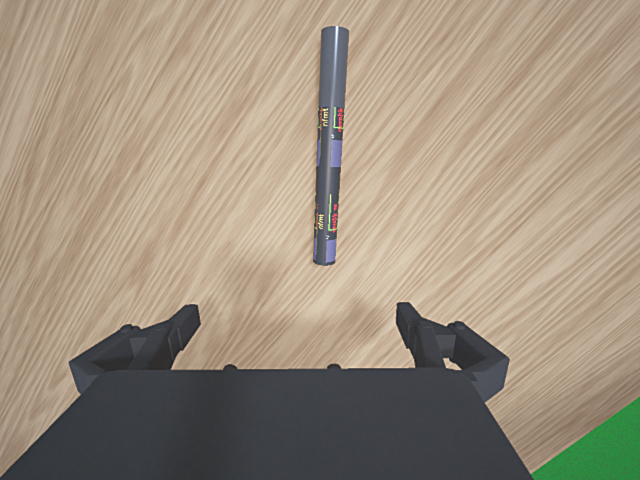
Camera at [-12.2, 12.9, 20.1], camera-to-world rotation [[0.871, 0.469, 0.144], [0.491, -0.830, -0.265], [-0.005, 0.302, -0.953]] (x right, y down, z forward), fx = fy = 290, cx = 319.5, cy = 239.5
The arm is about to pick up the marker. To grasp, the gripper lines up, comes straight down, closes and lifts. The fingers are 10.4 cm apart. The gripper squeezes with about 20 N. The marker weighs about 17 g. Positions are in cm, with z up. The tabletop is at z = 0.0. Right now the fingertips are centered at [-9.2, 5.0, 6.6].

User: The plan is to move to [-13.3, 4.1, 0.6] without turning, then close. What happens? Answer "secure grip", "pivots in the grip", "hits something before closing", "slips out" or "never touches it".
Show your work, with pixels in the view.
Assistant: Open fingertips: [174, 253] and [319, 251]
Their height above the table: 0.6 cm
Way in: a finger hits the marker at [324, 264].
Answer: hits something before closing

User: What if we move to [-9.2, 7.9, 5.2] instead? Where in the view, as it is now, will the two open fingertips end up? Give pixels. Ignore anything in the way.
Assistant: [229, 260] and [418, 258]

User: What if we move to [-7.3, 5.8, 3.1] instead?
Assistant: [252, 287] and [413, 285]

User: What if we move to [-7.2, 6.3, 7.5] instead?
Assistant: [237, 322] and [446, 320]

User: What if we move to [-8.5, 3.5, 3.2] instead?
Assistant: [221, 309] and [379, 307]
